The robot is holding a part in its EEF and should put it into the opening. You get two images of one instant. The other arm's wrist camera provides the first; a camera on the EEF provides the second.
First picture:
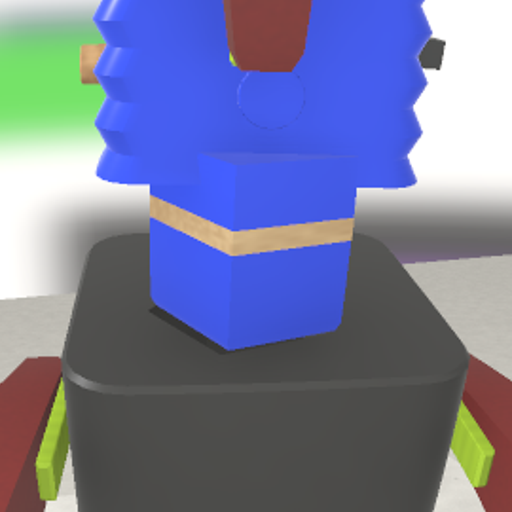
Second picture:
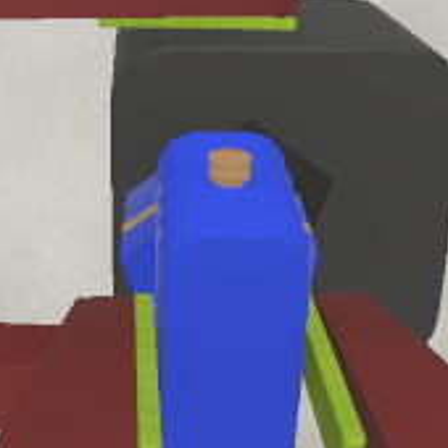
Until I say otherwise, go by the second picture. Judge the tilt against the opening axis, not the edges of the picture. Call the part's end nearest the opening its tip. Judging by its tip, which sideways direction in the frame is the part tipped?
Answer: Right

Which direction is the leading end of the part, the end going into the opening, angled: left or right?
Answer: right

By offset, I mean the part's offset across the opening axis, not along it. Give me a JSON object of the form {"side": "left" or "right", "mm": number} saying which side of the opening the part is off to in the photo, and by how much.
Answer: {"side": "left", "mm": 4.6}

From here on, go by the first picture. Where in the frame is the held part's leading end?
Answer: [249, 304]

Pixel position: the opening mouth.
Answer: [242, 308]

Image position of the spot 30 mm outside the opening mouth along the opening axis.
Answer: [249, 51]

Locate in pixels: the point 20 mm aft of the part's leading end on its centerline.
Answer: [259, 126]

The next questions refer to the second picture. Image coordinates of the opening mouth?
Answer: [247, 205]

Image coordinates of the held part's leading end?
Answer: [211, 215]

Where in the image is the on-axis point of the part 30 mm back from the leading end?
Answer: [225, 342]

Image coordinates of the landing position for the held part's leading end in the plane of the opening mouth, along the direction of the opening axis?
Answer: [210, 206]

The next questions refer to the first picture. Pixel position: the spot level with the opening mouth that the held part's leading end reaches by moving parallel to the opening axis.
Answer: [248, 327]
